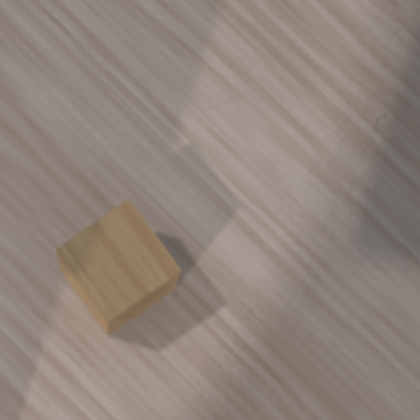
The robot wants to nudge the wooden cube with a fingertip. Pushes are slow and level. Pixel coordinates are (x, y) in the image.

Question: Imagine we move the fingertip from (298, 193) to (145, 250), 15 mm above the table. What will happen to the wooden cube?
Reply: It slides along with almost no turn.
